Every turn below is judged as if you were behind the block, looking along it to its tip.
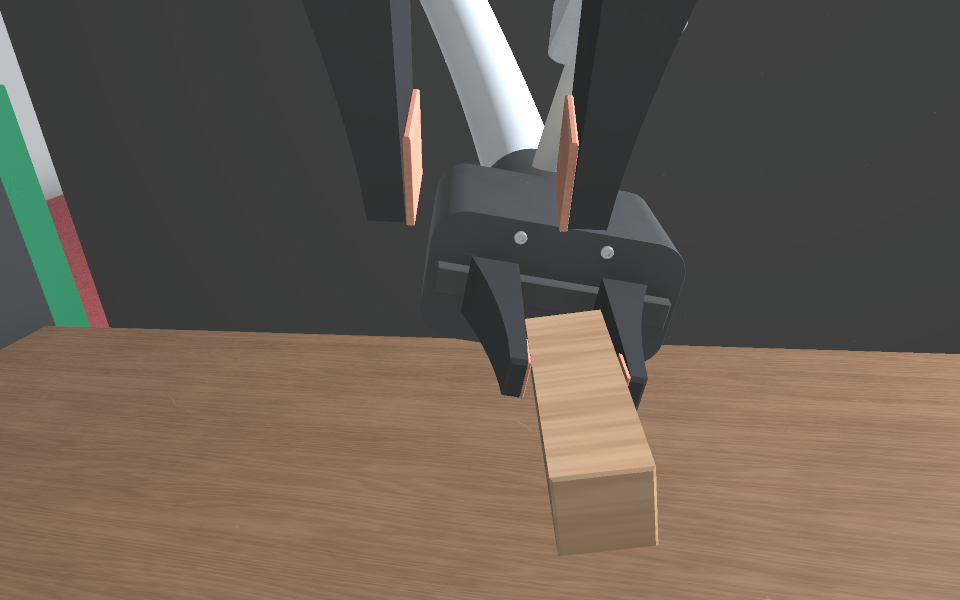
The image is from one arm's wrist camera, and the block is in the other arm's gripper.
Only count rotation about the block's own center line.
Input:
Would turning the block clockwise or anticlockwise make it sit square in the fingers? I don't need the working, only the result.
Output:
anticlockwise
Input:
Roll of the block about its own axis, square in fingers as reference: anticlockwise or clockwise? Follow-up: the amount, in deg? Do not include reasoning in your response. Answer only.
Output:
18.0° clockwise
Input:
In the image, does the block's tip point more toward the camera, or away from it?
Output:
toward
